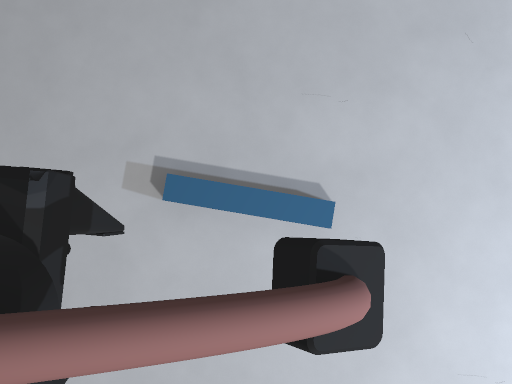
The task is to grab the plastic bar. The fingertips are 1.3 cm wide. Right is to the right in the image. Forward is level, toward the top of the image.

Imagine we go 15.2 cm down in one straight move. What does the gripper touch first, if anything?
Nothing
